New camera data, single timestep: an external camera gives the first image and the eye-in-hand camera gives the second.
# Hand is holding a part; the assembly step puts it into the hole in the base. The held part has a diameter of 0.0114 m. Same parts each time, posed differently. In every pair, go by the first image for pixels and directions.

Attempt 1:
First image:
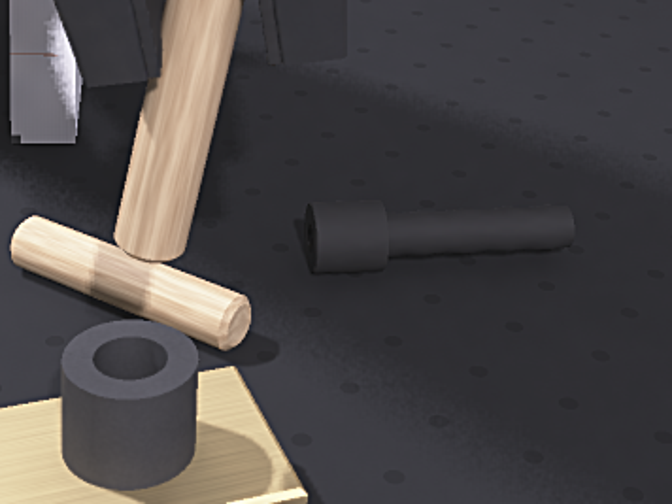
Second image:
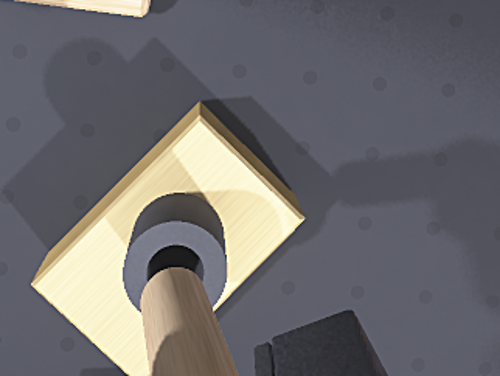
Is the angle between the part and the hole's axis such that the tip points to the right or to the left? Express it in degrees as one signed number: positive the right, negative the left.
-10.3
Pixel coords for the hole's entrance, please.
(130, 357)
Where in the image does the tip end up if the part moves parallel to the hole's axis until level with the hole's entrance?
(146, 344)

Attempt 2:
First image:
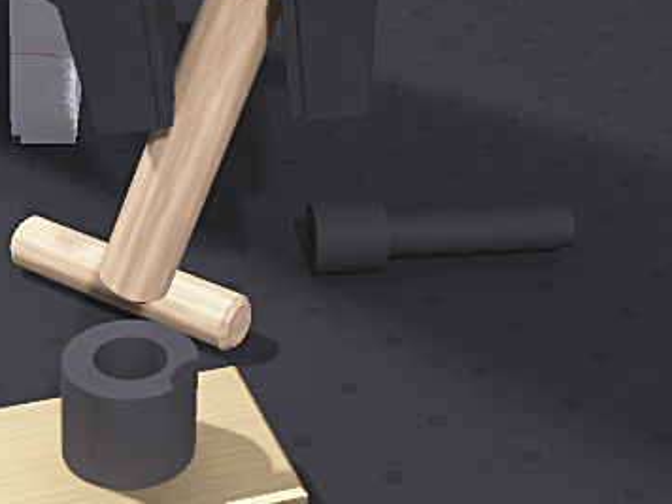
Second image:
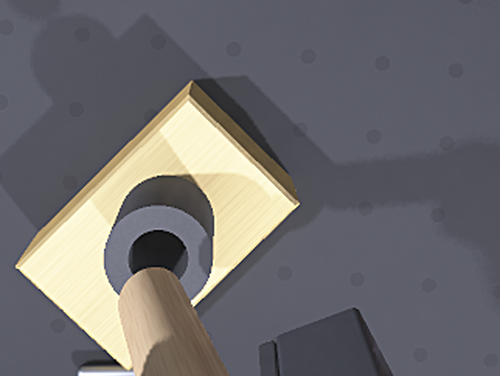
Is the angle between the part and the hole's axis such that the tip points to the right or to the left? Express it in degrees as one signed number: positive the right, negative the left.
-17.4
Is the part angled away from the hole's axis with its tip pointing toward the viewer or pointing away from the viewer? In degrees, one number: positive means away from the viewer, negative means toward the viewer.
3.8
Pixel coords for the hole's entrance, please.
(130, 357)
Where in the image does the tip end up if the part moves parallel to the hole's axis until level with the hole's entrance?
(130, 358)

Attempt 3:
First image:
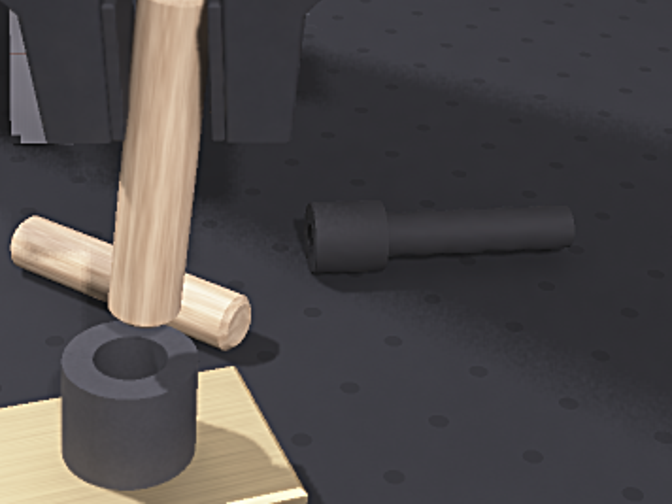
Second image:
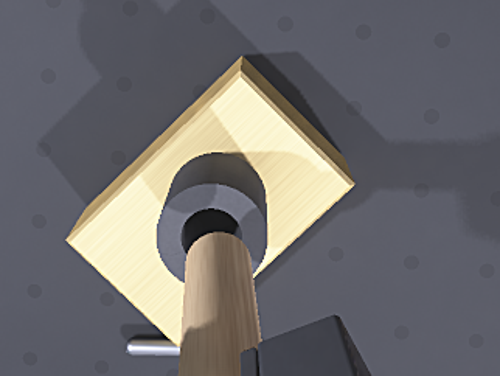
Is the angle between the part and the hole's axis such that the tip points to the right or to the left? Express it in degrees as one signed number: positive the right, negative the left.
-4.0
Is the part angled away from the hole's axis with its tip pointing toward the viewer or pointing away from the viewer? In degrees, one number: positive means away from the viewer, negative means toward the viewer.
2.6
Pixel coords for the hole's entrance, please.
(130, 357)
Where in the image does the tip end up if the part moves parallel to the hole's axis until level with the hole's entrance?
(142, 358)

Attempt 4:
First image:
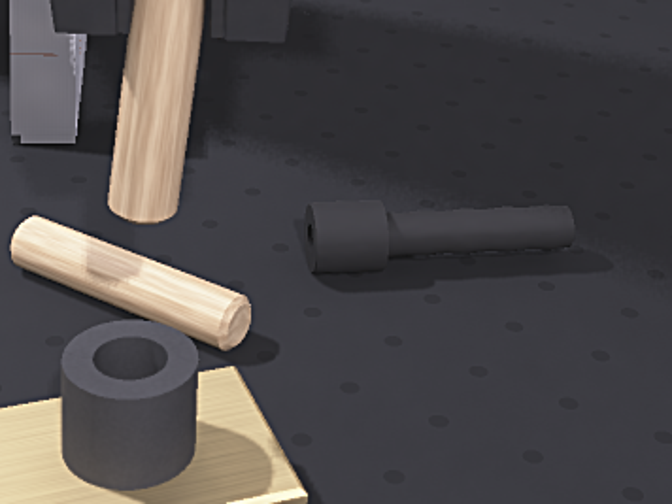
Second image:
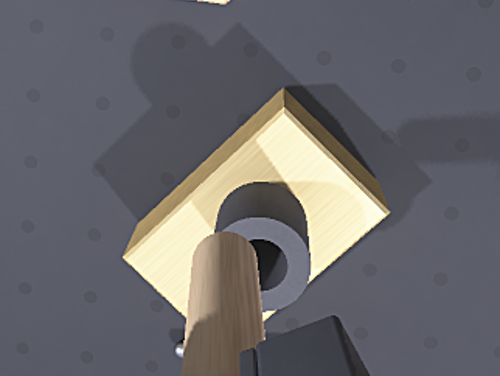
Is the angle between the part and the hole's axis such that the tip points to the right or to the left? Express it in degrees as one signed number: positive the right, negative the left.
-5.5
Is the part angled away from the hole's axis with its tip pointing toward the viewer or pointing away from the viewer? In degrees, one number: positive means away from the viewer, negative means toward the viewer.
1.1
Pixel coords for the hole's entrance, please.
(130, 357)
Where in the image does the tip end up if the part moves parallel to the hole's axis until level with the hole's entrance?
(139, 309)

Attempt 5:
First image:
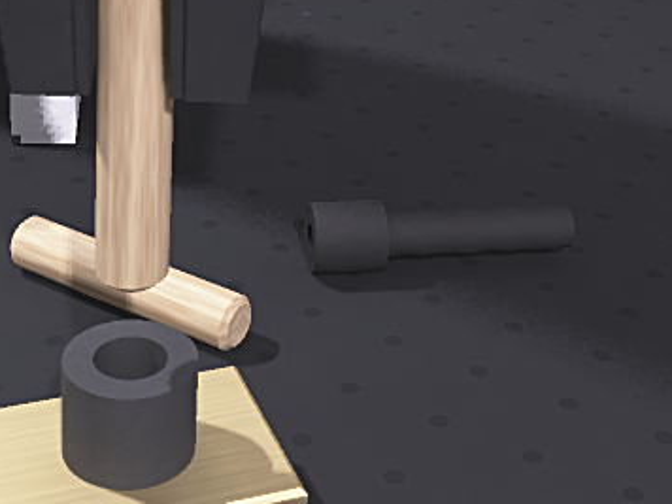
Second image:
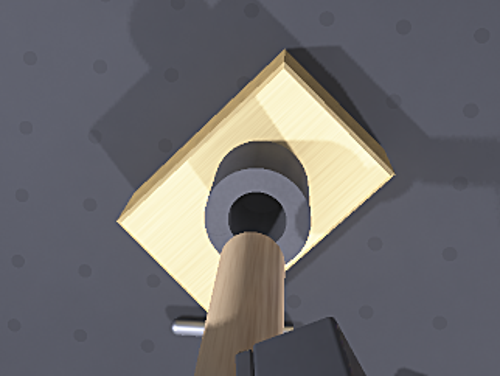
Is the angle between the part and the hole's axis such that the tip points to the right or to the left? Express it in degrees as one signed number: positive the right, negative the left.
0.0
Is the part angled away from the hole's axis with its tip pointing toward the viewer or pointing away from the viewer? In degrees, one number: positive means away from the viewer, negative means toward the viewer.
0.0
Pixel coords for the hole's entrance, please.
(130, 357)
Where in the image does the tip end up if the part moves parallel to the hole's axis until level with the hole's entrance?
(130, 357)

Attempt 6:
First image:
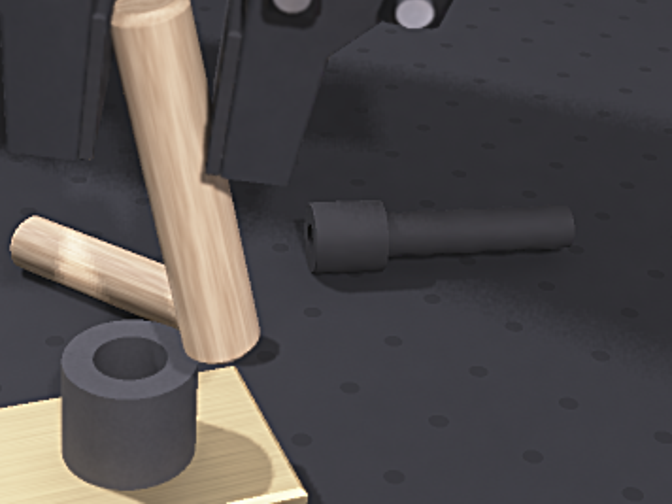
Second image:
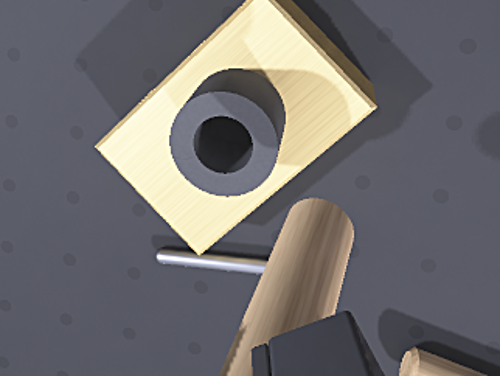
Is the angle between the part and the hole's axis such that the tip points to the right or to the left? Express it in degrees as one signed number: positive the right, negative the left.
12.6
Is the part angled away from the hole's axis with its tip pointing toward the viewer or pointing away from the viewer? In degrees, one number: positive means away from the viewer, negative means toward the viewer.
2.2
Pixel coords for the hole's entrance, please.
(130, 357)
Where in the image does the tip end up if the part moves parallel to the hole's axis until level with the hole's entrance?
(220, 418)
